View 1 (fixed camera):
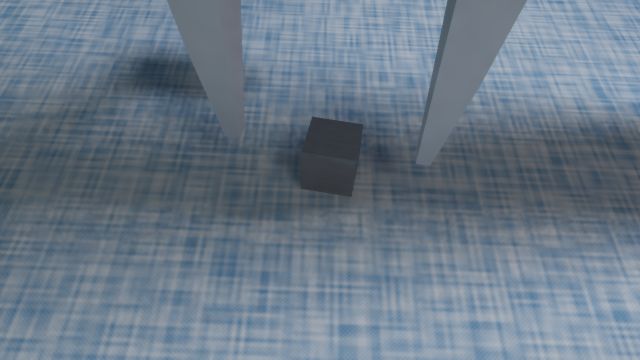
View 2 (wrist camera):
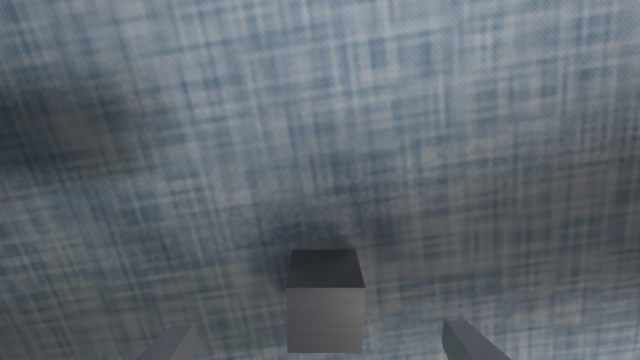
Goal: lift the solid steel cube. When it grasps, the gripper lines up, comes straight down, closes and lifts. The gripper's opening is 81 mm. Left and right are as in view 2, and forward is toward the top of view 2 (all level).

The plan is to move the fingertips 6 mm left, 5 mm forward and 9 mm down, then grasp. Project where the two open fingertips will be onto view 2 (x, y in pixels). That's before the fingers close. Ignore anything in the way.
(187, 305) and (417, 302)

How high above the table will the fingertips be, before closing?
16 mm

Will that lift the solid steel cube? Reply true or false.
true
